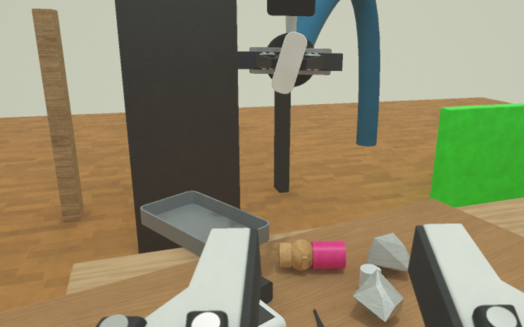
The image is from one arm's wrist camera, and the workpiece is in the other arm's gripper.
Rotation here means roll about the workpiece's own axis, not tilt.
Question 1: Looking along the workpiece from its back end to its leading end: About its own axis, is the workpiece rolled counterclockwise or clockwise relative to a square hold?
Counterclockwise

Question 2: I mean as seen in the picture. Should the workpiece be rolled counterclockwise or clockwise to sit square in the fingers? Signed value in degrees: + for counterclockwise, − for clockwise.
17
